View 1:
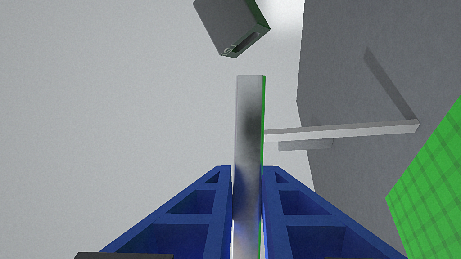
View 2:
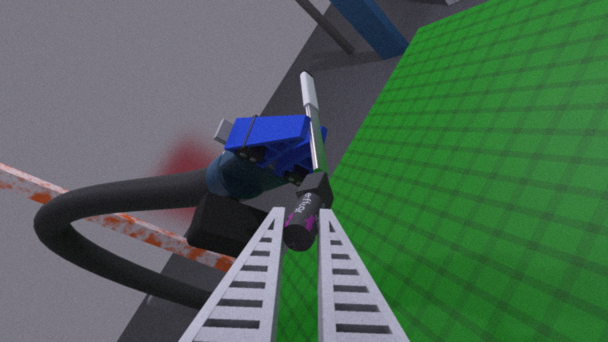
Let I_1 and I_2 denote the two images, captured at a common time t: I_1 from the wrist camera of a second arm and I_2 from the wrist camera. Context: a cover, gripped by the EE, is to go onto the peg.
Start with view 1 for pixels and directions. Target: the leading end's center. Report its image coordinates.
(245, 42)
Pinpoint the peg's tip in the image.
(250, 76)
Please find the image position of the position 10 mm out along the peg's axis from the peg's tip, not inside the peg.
(251, 45)
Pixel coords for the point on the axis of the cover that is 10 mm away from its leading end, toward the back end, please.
(231, 17)
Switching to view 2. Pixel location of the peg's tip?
(321, 173)
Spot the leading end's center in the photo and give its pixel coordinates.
(320, 186)
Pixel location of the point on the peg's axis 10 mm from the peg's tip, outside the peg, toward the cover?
(323, 187)
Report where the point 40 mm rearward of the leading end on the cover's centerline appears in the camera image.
(300, 230)
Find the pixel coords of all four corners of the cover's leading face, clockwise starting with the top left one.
(306, 174), (325, 170), (334, 198), (315, 201)
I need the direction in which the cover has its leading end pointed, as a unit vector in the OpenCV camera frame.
[0.25, -0.36, 0.90]
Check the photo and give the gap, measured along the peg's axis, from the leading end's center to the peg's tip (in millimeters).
10.8 mm
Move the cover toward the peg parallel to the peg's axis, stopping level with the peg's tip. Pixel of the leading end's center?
(318, 171)
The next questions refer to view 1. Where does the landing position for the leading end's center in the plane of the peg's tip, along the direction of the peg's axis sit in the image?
(244, 76)
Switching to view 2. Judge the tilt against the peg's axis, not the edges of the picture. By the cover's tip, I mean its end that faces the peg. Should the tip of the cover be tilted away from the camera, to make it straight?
No
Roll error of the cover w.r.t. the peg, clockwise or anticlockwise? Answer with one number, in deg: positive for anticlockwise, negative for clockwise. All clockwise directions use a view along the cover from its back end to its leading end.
-25
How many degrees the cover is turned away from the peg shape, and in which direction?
25° clockwise
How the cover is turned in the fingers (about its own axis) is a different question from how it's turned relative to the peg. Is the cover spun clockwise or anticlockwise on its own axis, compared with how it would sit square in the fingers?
Anticlockwise
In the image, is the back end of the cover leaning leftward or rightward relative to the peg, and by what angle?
Leftward, 14°
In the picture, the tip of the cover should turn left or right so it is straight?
left
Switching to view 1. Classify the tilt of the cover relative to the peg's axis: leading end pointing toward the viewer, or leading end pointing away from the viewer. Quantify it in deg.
Toward, 8°
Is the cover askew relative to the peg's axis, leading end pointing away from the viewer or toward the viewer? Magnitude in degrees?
Toward, 8°
